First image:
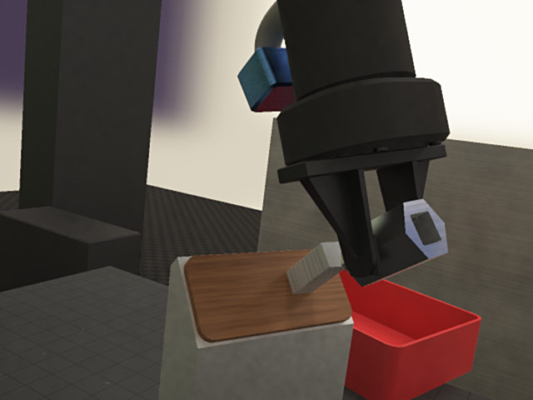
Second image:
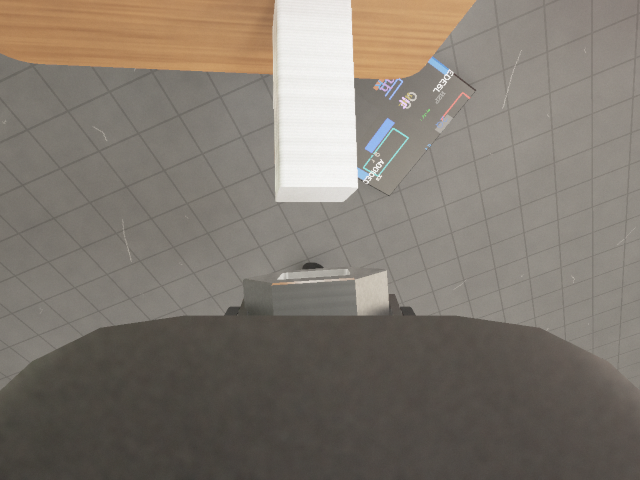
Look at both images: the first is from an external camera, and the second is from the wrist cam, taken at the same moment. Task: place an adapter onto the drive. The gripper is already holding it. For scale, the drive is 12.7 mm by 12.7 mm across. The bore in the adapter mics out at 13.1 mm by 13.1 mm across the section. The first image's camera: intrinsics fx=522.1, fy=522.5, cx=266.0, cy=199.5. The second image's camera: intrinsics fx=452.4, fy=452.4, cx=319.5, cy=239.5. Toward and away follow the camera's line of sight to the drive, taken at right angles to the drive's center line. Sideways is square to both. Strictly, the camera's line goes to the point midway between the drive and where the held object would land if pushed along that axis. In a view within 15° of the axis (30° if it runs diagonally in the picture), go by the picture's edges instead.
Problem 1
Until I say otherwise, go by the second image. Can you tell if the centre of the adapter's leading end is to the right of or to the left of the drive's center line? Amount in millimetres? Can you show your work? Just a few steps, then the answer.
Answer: Leading end at (314, 273), drive at (314, 195)
Gap along the axis ≈ 13.2 mm
Pushed straight on, it lands at (312, 204)
Its miss has a component of 1.9 px to the left
Scale that way ≈ 5.52 px/mm
Offset = 1.9 / 5.52 = 0.3 mm
Answer: 0.3 mm left

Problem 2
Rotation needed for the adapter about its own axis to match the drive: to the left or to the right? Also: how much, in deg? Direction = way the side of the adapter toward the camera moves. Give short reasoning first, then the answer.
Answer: Across its leading end, its midline runs from (247, 278) to (382, 269)
Matched to the drive, that would run from (246, 279) to (379, 268)
So it's rolled about 10° to the left
Answer: 10° right

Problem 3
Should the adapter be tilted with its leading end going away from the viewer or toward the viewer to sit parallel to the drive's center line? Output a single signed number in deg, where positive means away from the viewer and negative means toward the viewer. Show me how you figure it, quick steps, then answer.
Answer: If it were straight, the adapter would be seen about 88° from end-on
It's seen about 95° from end-on
Its tail end leans 95 - 88 = 7° away from the viewer, so its leading end points toward the viewer
Answer: 7

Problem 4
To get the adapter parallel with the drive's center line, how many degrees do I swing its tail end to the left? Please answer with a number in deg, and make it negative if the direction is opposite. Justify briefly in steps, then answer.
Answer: Leading end at (314, 273)
10 mm back along its center line: (318, 326)
If it were straight, that would be at (315, 327)
The difference has a component of 2.2 px to the right
At about 5.34 px/mm, that's 2.2 / 5.34 = 0.4 mm
Its tail end leans asin(0.4 / 10) = 2° that way, so its leading end points to the left
Answer: 2

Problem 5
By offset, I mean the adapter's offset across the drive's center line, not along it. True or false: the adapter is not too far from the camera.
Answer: False

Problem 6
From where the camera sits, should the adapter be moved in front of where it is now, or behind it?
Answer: in front

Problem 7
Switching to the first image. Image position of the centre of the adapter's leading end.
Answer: (360, 258)

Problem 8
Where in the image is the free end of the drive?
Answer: (335, 254)

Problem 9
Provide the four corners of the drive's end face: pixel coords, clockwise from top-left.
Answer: (320, 242), (341, 241), (350, 265), (329, 267)

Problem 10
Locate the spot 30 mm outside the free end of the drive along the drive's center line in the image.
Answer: (375, 223)

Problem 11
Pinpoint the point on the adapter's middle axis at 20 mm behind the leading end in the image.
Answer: (393, 243)

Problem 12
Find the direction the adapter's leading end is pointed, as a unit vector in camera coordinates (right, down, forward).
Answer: [-0.55, 0.41, 0.73]

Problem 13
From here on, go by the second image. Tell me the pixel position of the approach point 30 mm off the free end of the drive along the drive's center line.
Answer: (319, 374)

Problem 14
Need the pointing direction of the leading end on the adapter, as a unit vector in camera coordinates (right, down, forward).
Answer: [-0.07, -1.00, -0.02]

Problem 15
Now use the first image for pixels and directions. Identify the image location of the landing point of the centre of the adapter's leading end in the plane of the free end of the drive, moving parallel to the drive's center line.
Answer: (343, 271)
